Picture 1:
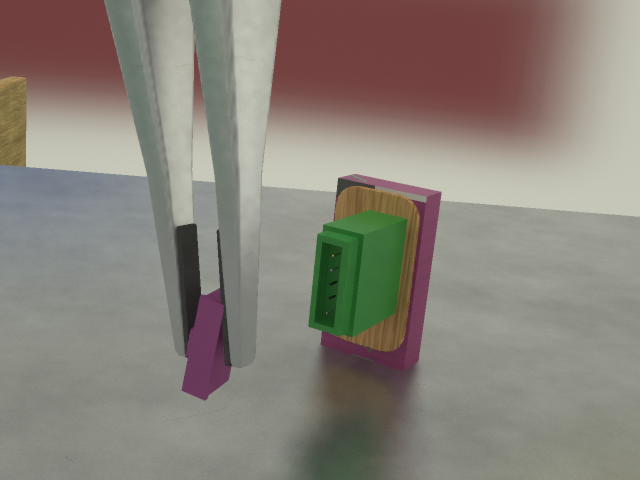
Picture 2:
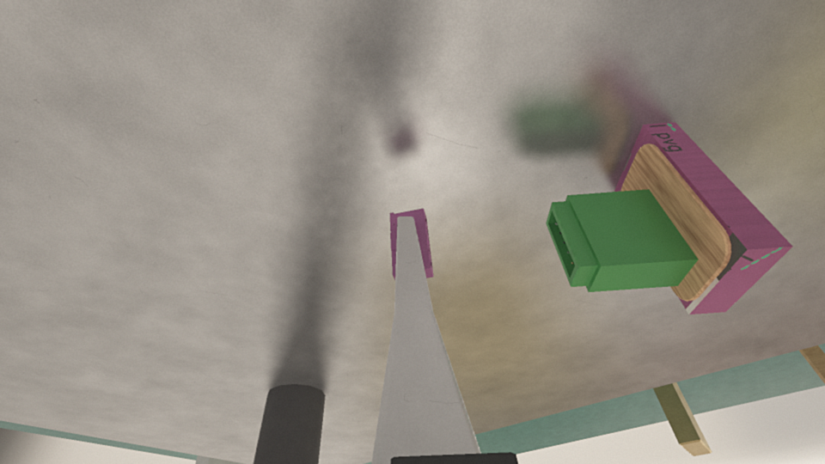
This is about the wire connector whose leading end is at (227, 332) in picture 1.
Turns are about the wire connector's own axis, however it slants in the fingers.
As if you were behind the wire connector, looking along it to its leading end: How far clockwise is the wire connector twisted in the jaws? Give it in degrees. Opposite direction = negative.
+19
